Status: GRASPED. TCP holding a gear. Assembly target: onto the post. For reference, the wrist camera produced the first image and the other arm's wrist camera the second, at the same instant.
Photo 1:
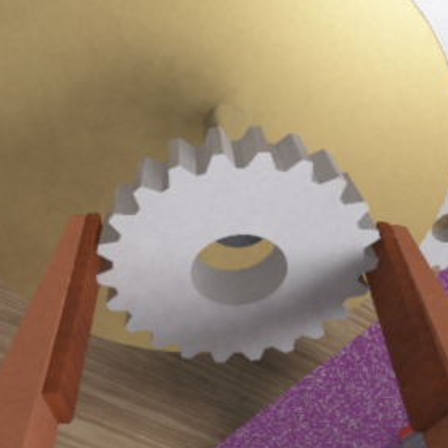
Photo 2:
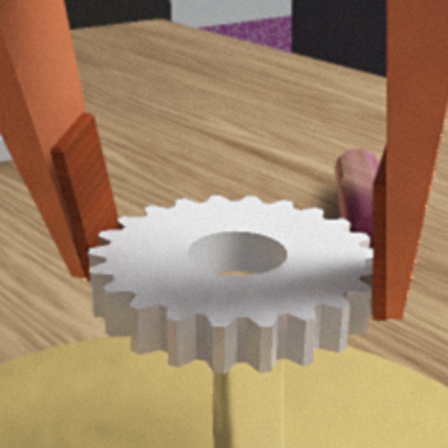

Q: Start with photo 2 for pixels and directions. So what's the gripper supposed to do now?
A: Swing the gear's tail end 2 degrees to the left, pivoting on its leading end. Move the gear 1.5 mm to the right and 1.3 mm further from the camera. Then slide it straight on.
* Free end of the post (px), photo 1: [238, 221]
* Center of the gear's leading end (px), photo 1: [233, 237]
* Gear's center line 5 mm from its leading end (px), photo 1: [237, 257]
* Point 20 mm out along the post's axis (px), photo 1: [249, 310]
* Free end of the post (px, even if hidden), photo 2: [246, 303]
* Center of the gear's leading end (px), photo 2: [237, 293]
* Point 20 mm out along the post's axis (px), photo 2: [244, 198]
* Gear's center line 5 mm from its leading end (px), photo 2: [237, 268]
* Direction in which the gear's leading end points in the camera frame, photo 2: [-0.07, 0.88, 0.47]
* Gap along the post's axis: 2.6 mm
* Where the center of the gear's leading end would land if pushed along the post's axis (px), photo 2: [237, 306]
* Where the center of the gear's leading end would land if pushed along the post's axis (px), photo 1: [232, 228]
